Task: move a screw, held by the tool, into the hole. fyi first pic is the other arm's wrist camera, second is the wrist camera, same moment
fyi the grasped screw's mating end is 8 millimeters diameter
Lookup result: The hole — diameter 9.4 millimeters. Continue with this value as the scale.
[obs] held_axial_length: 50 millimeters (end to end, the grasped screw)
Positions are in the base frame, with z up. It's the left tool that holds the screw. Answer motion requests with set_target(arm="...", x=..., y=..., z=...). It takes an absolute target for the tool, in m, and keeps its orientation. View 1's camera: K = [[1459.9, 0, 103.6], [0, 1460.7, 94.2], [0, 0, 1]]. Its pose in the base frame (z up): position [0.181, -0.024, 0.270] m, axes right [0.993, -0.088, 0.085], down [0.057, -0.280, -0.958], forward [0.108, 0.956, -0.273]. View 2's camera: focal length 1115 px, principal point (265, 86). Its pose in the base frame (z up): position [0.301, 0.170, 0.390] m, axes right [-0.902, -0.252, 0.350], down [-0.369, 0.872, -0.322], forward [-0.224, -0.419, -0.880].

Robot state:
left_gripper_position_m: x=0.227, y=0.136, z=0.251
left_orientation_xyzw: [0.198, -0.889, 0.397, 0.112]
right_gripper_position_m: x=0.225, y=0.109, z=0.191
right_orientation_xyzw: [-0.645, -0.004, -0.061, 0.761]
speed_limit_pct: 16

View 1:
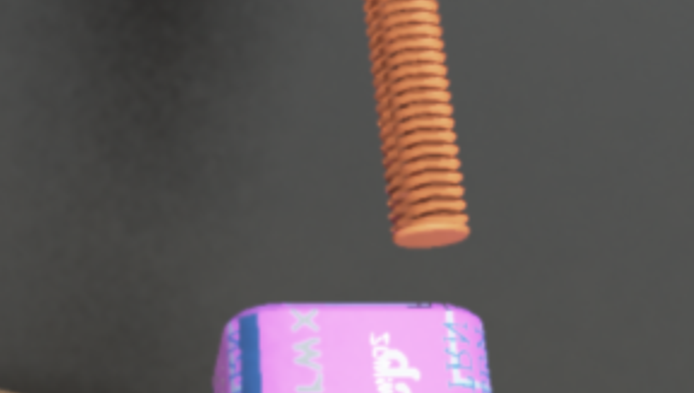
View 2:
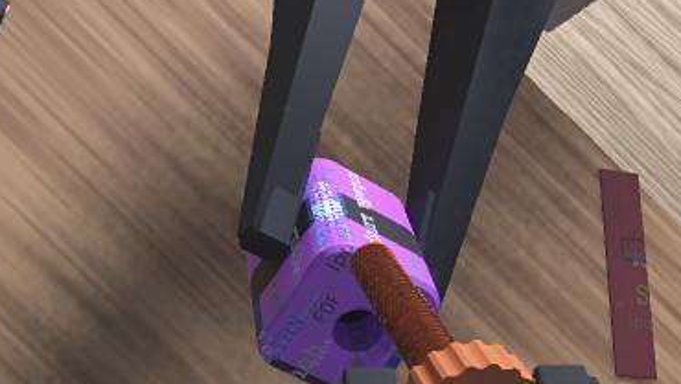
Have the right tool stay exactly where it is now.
set_target(arm="right", x=0.225, y=0.109, z=0.191)
